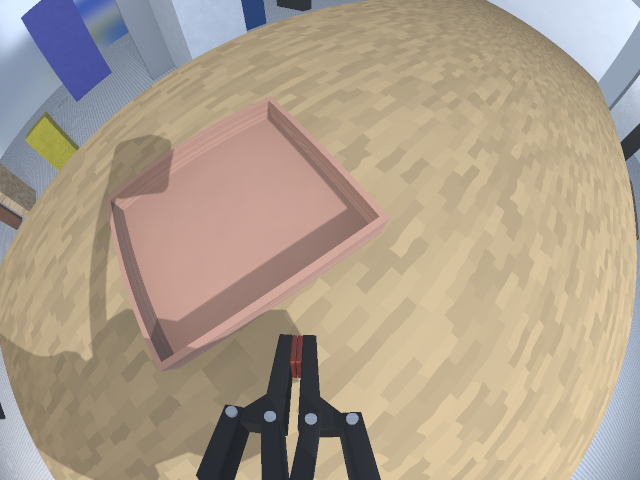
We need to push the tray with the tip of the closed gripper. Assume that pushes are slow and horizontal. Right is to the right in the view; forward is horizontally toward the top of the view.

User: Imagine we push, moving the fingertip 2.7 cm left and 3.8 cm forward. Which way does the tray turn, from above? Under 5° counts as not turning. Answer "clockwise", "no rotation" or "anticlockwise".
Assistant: no rotation
